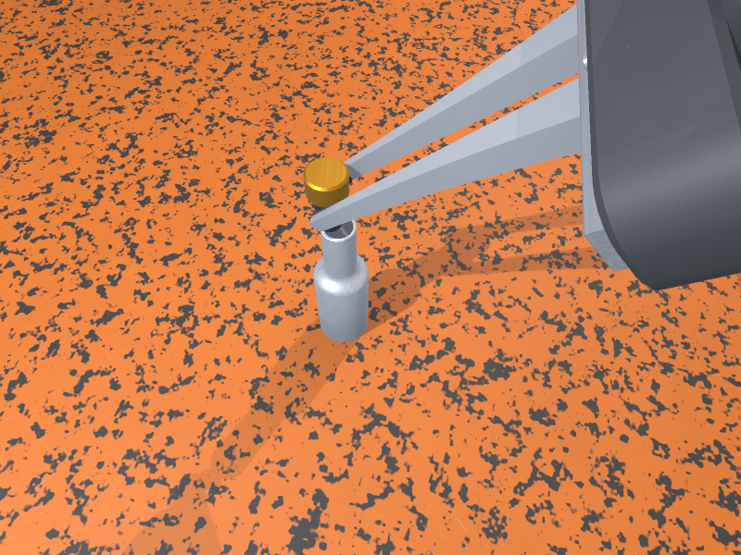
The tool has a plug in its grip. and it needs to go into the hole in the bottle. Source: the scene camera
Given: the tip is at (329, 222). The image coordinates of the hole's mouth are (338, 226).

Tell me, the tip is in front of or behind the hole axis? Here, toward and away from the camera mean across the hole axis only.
In front
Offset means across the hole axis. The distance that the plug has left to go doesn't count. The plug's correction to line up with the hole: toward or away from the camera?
Away
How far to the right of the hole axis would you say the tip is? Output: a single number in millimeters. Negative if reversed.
-4
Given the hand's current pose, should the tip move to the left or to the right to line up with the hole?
Right
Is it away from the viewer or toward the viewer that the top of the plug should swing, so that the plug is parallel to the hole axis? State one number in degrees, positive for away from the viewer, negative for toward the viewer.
0
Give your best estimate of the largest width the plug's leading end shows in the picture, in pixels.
25
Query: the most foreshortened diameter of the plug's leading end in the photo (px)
20
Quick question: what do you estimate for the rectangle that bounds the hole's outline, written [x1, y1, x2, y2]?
[323, 214, 353, 238]
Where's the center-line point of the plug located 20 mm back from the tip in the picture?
(327, 192)
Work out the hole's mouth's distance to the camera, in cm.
25.2 cm
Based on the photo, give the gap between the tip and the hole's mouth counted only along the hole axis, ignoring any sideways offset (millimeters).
7
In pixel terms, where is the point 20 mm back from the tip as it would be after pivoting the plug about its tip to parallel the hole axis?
(327, 192)
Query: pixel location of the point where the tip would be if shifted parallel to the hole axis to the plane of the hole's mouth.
(330, 231)
